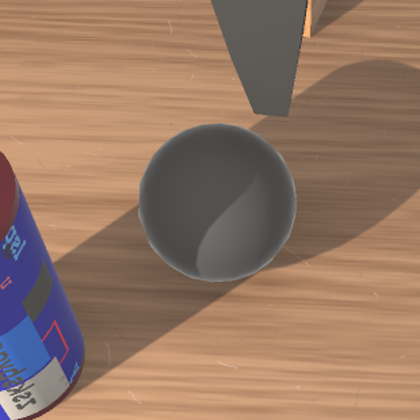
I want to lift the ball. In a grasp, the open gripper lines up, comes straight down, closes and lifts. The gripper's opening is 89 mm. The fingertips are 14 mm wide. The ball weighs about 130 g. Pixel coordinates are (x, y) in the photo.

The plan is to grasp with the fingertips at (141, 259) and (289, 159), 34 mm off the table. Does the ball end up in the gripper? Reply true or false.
true
